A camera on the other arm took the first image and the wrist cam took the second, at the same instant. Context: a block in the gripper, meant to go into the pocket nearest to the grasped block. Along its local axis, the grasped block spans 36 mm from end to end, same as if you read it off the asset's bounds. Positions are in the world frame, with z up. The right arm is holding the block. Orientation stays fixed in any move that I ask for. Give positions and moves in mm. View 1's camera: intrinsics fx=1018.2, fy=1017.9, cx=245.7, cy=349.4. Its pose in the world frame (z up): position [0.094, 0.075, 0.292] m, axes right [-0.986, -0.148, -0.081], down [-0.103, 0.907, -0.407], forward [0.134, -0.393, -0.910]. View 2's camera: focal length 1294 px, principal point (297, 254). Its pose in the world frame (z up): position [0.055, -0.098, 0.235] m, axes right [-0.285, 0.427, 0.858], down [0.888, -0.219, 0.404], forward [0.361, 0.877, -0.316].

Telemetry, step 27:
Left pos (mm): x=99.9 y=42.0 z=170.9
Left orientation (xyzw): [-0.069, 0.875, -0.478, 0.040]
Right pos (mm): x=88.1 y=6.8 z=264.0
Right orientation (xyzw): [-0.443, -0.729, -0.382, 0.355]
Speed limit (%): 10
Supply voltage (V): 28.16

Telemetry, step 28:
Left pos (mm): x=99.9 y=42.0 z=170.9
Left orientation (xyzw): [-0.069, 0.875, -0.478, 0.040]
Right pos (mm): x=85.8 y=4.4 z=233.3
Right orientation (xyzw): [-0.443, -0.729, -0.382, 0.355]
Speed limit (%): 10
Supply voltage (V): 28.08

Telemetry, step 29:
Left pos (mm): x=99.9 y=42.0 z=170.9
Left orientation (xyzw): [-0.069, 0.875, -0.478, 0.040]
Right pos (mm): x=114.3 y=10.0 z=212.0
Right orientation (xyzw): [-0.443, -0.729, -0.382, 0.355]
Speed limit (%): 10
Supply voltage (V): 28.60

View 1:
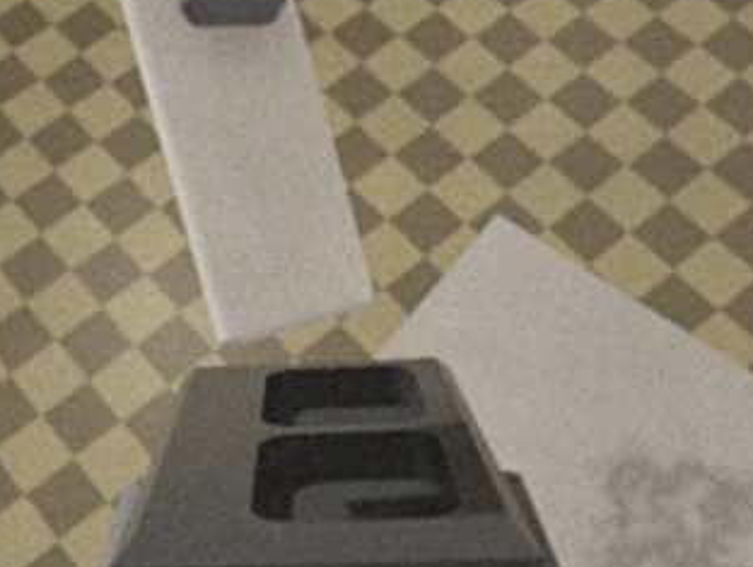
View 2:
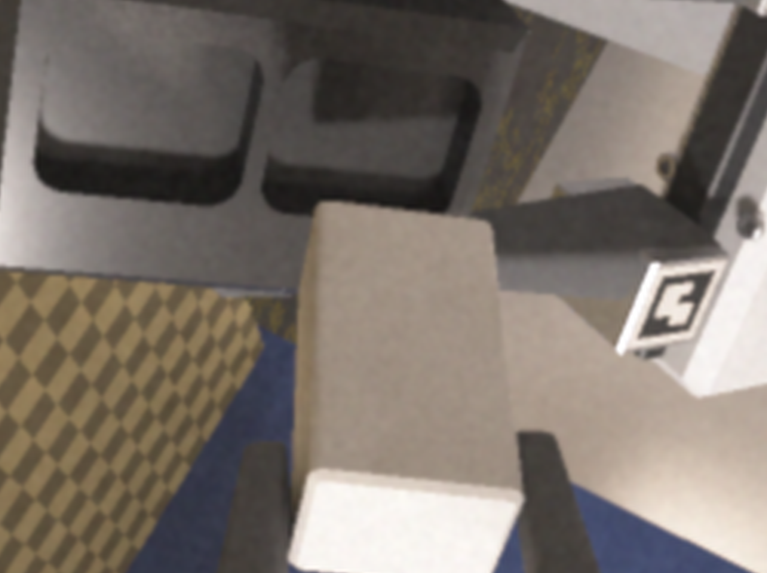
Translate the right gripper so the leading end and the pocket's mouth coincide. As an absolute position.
x=107.1 y=21.7 z=201.8
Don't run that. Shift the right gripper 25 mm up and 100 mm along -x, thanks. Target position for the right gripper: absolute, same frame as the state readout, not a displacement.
x=14.3 y=10.0 z=237.0
